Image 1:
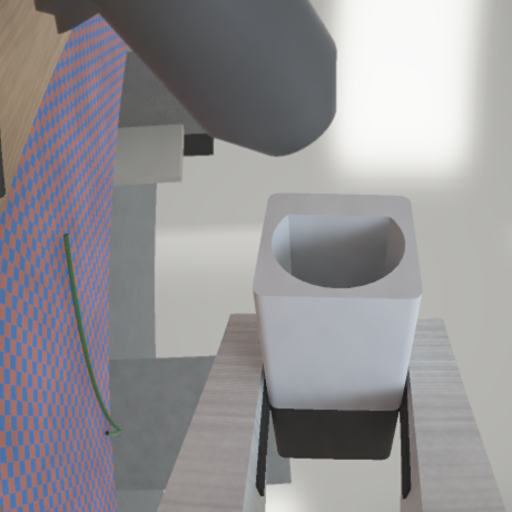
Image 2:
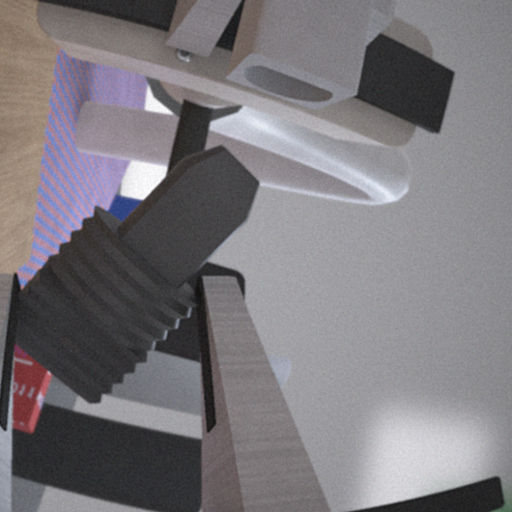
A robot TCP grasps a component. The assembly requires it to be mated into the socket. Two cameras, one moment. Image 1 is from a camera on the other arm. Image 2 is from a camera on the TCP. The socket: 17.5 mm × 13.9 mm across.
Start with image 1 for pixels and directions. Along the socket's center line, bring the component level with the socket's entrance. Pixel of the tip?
(300, 239)
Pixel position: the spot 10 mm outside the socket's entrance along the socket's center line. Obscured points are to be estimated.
(340, 176)
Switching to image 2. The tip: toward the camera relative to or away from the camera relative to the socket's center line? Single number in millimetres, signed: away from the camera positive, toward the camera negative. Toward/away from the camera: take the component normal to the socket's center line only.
-1.2
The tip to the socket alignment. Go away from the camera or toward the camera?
away
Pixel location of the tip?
(240, 163)
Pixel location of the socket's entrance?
(287, 84)
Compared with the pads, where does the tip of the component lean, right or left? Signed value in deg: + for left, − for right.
-41
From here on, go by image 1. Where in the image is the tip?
(296, 123)
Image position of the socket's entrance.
(338, 240)
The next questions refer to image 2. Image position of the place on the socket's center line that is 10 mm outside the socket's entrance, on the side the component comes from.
(275, 134)
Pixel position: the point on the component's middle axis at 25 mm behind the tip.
(146, 259)
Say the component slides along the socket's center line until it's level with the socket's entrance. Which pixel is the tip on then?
(263, 76)
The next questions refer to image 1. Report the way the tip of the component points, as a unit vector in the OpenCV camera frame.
[0.44, 0.48, 0.76]
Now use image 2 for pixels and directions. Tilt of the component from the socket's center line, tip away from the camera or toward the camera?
toward
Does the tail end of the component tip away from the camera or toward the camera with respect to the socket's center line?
away
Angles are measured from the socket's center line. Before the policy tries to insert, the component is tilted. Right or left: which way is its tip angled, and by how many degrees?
Right, 29 degrees
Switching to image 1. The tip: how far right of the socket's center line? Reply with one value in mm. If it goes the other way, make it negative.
-4.9
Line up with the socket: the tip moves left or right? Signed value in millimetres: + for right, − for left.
4.9
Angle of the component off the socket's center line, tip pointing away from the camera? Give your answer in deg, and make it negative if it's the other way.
10
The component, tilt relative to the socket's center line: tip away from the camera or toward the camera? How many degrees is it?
10° away
